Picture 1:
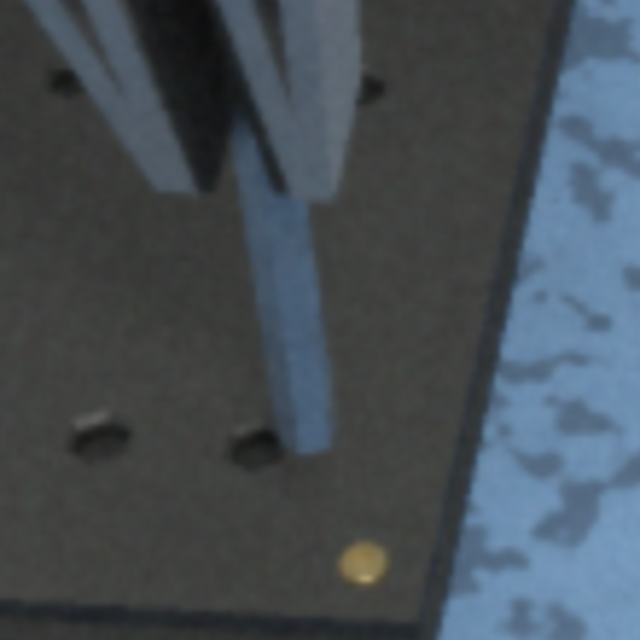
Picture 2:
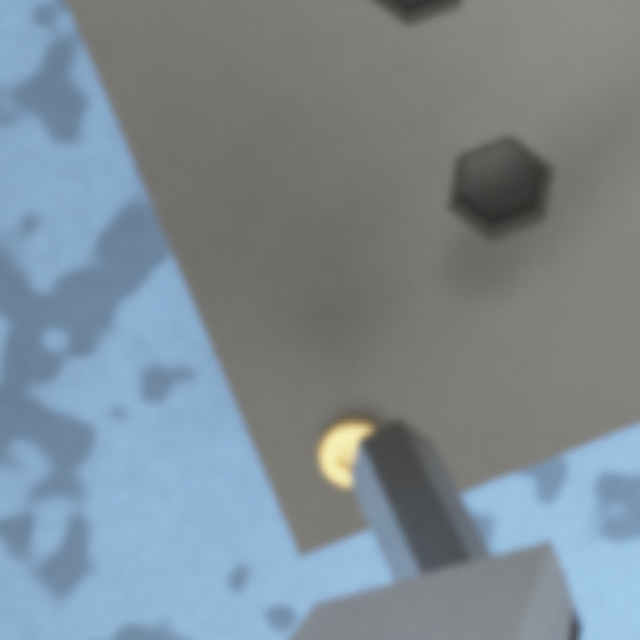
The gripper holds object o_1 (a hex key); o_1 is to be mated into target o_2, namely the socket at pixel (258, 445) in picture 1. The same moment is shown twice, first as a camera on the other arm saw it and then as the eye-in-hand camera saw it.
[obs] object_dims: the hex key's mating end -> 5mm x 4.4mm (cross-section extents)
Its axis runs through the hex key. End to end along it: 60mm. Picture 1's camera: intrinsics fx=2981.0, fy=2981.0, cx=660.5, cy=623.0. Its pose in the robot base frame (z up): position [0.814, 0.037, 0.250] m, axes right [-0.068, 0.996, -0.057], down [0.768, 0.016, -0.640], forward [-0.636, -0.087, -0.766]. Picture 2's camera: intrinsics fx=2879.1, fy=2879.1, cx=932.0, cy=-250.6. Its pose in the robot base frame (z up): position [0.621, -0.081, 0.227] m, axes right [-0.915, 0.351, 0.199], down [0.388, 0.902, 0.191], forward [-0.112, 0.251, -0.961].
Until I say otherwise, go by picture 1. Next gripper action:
Swing the hex key's rear end 3° left and 9° towards the camera, pivoting on its leading end. Move the hex key 4.3 mm left and 12.7 mm away from the camera. Then guide it straight in.
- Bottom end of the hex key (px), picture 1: (308, 439)
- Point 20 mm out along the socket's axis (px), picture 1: (219, 281)
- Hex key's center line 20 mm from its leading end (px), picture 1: (279, 238)
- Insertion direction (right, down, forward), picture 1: [0.06, 0.64, 0.77]
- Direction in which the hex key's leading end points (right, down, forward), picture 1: [0.04, 0.76, 0.65]
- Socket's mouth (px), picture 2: (501, 188)
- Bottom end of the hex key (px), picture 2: (390, 459)
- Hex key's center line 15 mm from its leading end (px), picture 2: (440, 562)
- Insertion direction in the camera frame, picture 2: [-0.20, -0.19, 0.96]
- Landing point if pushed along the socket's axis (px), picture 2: (387, 373)
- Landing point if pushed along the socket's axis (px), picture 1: (329, 537)
